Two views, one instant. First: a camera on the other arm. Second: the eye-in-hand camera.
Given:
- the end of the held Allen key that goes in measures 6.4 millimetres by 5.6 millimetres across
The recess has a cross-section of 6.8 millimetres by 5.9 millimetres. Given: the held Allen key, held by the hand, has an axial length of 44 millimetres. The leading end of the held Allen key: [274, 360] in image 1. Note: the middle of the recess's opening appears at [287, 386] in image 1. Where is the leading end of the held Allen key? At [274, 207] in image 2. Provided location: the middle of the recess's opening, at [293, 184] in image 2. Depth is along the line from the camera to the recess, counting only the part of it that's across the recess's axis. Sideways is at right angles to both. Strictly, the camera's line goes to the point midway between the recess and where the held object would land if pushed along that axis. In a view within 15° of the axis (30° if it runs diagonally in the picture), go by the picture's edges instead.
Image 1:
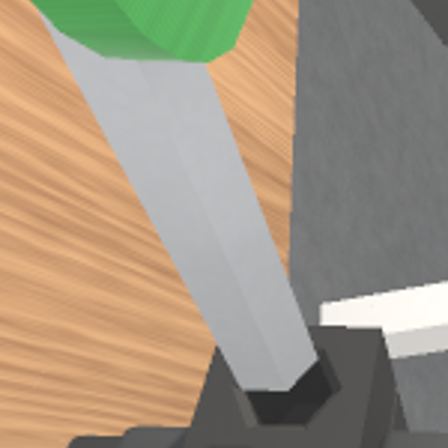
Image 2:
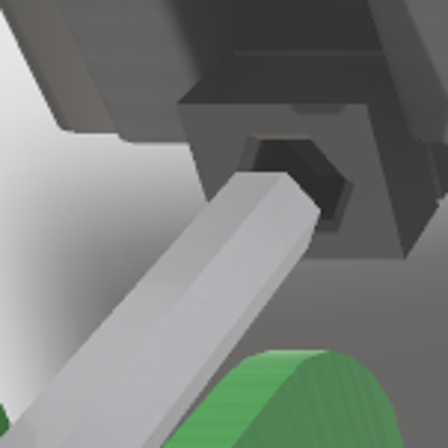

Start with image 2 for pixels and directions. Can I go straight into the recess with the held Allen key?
Yes. It's lined up and straight, so push it straight in.
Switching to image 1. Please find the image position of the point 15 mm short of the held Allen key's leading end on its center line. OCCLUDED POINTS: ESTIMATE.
[210, 218]
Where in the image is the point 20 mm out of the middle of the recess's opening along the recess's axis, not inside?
[203, 202]
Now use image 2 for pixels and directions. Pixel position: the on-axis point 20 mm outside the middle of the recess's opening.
[176, 329]
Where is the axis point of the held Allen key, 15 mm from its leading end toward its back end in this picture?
[185, 318]
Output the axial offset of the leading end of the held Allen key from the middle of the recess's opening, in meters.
0.004
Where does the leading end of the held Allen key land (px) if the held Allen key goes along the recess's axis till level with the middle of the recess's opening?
[293, 184]
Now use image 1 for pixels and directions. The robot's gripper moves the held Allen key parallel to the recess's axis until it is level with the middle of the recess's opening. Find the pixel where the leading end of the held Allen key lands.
[287, 386]
